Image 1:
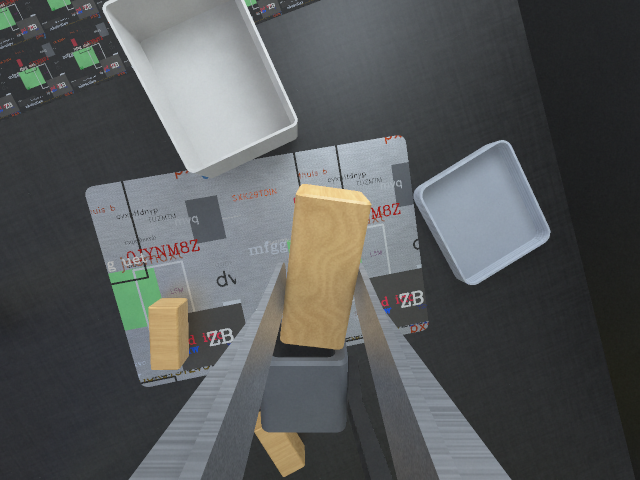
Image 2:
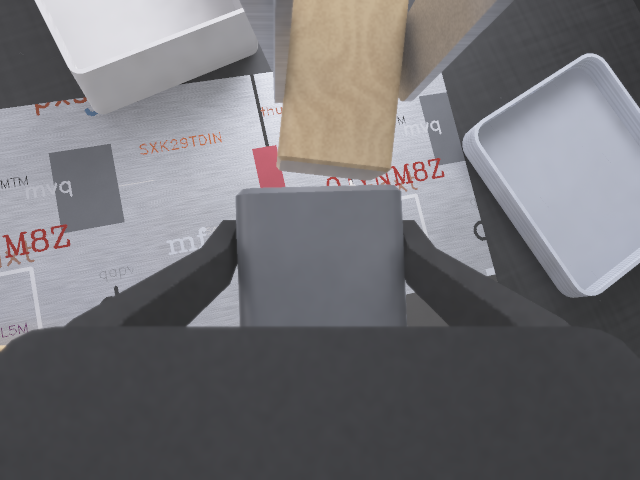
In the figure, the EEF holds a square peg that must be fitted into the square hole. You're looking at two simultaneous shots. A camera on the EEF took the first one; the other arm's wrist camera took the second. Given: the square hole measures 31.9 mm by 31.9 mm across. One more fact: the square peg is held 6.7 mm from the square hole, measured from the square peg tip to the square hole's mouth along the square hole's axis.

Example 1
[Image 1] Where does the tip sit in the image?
[312, 327]
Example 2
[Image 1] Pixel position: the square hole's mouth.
[304, 337]
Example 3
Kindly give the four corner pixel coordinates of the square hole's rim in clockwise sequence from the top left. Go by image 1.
[279, 321], [332, 321], [335, 357], [269, 357]
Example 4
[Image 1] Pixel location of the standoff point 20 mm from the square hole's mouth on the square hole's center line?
[304, 304]
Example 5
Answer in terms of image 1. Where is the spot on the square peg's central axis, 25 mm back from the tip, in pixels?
[318, 286]
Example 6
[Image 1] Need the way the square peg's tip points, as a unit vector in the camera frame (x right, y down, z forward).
[-0.14, 0.94, 0.31]
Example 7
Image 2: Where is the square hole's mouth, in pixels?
[315, 194]
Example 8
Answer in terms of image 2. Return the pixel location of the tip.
[329, 171]
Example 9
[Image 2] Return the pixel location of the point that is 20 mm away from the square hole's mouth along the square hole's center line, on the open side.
[312, 127]
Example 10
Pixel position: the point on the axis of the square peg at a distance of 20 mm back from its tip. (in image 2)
[336, 103]
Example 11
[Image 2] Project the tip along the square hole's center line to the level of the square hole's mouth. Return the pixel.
[330, 193]
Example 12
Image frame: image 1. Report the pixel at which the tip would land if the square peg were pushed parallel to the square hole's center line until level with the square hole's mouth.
[312, 338]
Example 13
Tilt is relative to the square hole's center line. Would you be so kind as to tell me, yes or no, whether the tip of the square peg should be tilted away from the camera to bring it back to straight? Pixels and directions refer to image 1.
No
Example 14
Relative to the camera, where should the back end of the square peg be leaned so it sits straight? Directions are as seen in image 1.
Away from the camera
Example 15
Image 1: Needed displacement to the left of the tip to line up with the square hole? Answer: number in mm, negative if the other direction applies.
4.3
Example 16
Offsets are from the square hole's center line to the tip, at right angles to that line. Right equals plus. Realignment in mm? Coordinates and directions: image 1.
-4.3 mm
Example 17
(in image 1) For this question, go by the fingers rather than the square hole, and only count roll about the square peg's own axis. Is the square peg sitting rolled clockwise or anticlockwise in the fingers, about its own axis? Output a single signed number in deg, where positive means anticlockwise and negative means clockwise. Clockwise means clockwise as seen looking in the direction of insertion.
0
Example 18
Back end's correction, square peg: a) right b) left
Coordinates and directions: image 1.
b
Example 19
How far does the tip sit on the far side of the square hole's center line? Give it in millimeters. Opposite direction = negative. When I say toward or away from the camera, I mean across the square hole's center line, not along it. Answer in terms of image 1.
-1.3
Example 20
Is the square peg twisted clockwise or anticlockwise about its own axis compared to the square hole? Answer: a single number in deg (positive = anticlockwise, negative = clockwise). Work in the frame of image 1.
0
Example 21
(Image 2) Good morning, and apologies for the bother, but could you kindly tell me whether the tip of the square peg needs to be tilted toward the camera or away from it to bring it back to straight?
Toward
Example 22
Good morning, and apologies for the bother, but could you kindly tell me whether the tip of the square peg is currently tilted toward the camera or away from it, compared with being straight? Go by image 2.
Away
